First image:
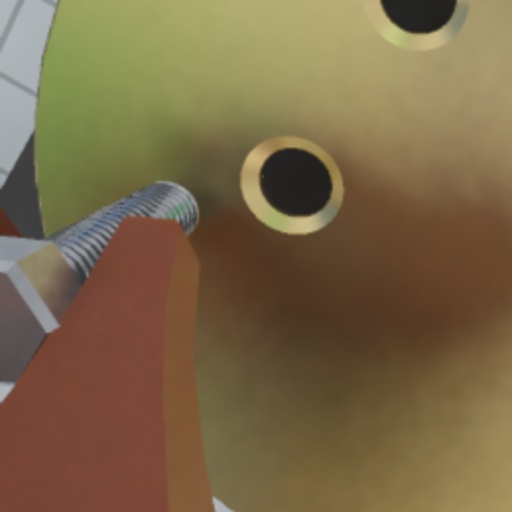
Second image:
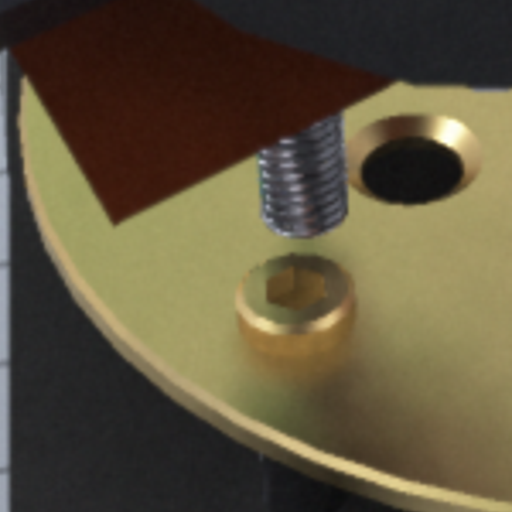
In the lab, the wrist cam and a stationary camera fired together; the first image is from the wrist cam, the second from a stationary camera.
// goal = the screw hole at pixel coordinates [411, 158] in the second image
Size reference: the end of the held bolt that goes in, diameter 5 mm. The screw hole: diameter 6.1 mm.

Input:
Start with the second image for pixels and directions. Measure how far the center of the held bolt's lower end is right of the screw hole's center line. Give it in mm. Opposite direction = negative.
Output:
-6.2
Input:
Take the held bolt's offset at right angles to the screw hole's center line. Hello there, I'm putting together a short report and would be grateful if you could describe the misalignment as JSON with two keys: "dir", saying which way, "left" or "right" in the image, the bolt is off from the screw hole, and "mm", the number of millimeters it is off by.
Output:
{"dir": "left", "mm": 6.2}
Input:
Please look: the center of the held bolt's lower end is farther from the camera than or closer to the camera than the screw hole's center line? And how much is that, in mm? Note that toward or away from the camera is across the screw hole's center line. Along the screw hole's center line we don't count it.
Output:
6.9 mm closer
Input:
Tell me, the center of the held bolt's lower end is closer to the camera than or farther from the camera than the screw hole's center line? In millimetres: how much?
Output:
6.9 mm closer
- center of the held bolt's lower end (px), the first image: (169, 210)
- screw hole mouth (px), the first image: (292, 185)
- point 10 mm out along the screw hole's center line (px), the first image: (245, 223)
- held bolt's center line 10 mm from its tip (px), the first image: (100, 251)
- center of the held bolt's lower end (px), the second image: (305, 212)
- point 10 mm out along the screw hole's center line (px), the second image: (407, 21)
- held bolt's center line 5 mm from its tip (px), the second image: (300, 142)
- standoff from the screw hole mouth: 2.3 mm
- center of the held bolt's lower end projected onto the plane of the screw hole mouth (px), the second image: (307, 244)
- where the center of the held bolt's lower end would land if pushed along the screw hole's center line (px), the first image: (182, 201)
